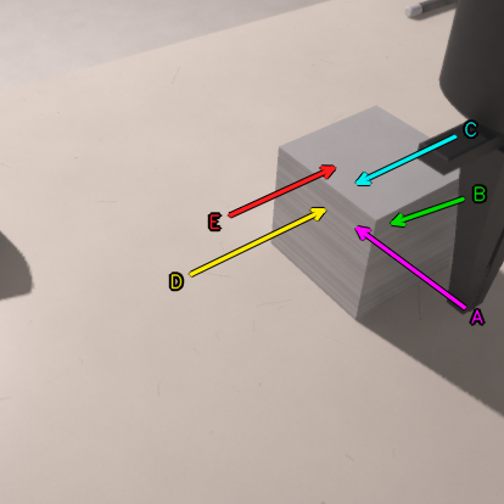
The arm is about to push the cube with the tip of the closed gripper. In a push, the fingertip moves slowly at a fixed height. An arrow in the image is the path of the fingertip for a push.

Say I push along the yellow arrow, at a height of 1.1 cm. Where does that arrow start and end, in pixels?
From (191, 274) to (323, 210)

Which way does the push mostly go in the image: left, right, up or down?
right

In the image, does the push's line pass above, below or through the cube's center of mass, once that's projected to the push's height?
Above it

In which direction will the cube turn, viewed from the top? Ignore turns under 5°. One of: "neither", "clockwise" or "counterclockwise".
clockwise
